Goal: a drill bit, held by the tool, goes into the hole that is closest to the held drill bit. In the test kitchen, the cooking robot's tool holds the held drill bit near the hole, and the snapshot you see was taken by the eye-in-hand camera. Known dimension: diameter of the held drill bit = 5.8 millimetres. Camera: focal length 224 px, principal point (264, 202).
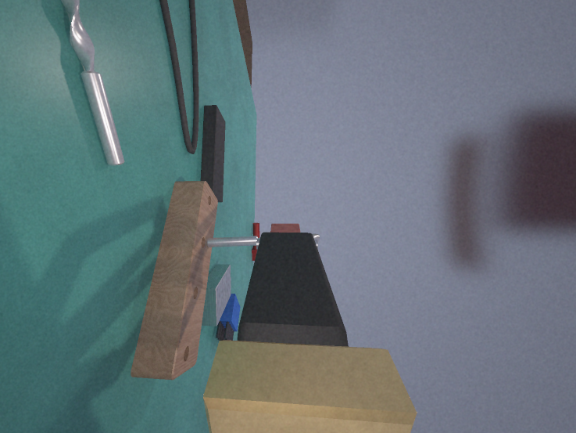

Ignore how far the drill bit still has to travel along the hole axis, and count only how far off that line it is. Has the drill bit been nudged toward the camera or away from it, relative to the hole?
Away from it

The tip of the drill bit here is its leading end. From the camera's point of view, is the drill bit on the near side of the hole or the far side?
The far side.

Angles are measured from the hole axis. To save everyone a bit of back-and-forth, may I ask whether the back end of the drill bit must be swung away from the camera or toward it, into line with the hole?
Toward

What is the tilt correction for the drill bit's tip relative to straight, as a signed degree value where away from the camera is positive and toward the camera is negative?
+5°

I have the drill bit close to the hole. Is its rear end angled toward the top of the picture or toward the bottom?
Top
